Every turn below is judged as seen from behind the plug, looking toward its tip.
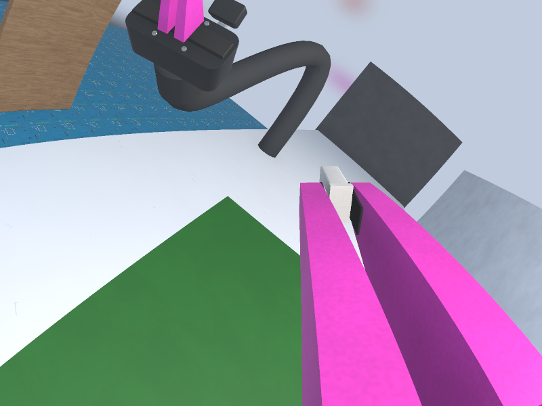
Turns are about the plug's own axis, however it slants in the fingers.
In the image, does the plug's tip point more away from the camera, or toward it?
Away
